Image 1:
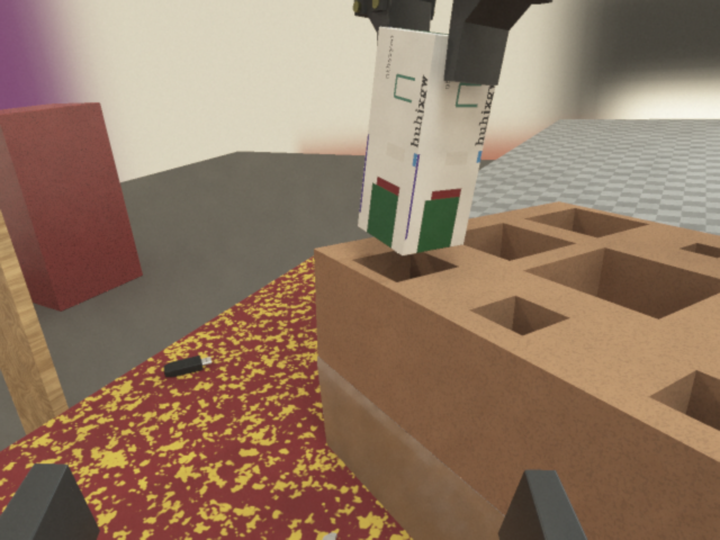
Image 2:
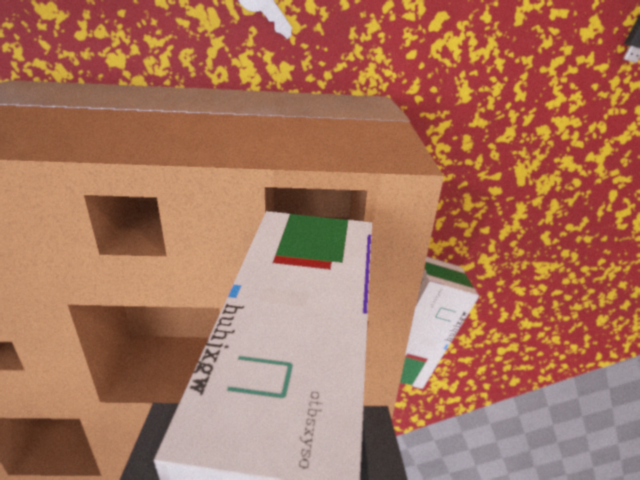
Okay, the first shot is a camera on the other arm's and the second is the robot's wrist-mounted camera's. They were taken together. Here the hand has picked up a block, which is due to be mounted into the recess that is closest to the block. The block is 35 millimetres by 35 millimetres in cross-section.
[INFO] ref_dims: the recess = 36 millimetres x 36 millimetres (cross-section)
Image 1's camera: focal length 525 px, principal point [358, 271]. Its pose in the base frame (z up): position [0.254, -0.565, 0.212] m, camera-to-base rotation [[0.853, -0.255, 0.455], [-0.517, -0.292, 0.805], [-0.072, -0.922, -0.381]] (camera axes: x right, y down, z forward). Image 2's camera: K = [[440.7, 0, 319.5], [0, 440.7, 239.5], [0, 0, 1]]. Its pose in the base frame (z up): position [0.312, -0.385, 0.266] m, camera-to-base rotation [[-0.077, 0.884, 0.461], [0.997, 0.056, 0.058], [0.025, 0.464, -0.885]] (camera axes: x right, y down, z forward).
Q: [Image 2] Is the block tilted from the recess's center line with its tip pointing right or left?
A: right
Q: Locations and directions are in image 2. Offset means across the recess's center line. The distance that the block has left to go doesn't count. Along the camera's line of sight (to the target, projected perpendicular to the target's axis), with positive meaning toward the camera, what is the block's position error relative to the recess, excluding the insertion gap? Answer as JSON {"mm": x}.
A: {"mm": -3.3}
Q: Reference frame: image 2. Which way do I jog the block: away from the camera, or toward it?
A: toward
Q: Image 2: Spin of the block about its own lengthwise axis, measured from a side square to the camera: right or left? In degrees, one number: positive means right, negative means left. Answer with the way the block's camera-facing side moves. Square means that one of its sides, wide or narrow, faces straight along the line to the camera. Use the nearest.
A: -8
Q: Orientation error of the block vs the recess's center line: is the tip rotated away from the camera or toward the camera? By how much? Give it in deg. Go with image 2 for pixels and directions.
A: toward, 2 degrees
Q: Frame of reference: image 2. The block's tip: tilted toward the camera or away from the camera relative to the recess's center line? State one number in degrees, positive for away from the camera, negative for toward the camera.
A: -2
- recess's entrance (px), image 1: [404, 263]
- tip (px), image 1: [409, 235]
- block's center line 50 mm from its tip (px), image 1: [426, 126]
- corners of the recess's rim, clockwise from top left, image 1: [351, 259], [410, 247], [459, 266], [396, 282]
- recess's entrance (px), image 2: [314, 232]
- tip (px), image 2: [316, 259]
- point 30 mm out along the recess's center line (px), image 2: [315, 282]
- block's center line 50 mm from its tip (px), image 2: [291, 374]
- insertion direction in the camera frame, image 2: [-0.02, -0.53, 0.85]
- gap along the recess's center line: 0.0126 m
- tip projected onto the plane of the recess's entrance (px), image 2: [315, 240]
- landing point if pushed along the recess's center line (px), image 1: [408, 261]
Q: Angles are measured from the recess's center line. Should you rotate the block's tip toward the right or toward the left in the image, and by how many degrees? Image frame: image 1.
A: Toward the right, 7°
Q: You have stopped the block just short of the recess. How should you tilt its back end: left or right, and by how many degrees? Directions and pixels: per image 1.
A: Left, 7°
